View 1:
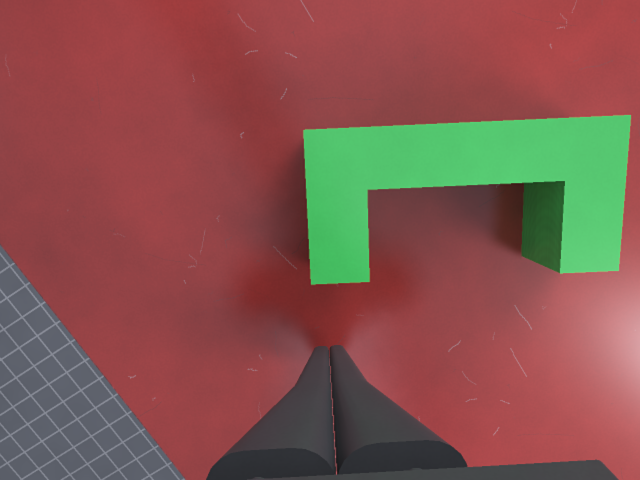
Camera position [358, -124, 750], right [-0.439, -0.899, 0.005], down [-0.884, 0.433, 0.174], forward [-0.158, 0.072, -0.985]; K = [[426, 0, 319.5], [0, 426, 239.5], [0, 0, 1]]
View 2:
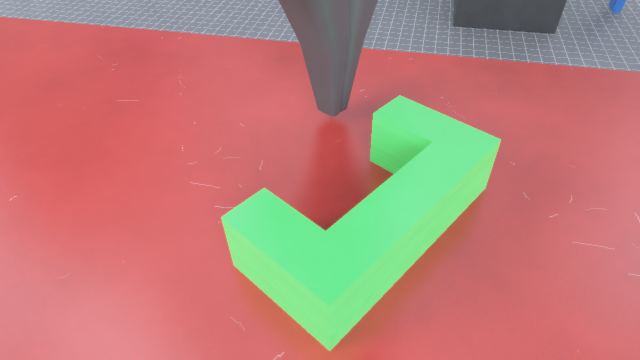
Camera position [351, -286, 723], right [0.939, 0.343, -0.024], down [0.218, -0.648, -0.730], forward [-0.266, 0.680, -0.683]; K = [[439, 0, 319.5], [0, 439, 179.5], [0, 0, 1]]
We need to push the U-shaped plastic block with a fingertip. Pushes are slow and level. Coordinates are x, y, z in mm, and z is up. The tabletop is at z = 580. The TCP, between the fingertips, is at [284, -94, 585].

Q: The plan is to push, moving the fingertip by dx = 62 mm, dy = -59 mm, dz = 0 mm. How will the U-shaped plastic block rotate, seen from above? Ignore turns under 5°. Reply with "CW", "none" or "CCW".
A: CW

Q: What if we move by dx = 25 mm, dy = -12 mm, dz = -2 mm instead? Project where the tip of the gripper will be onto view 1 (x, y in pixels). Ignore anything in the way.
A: [329, 293]

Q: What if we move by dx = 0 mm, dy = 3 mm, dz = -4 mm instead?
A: [322, 357]

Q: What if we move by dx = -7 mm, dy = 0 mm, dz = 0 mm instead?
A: [337, 373]

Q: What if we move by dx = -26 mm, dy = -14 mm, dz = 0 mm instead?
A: [387, 397]

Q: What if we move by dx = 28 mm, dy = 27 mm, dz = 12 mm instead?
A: [234, 340]
